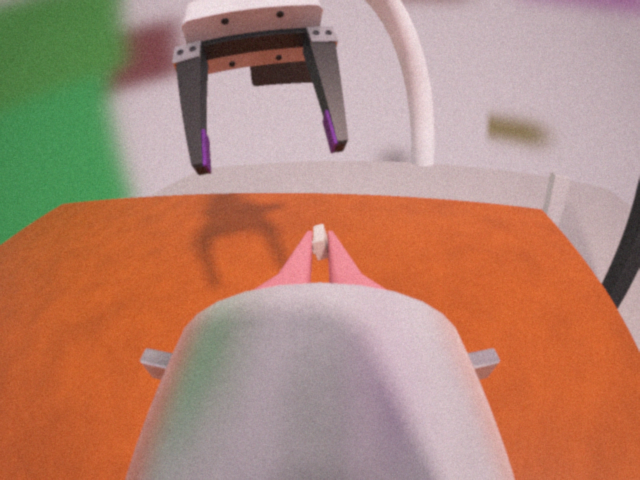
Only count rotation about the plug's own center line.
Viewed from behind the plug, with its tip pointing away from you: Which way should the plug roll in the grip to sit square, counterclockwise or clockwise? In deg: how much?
Clockwise, 17 degrees
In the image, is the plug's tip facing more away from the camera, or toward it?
Away
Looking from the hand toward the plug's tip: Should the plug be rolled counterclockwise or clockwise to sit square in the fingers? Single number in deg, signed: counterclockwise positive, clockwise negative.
-17
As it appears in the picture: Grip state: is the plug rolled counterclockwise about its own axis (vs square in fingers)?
Yes
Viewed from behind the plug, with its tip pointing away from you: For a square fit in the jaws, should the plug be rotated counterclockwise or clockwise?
Clockwise
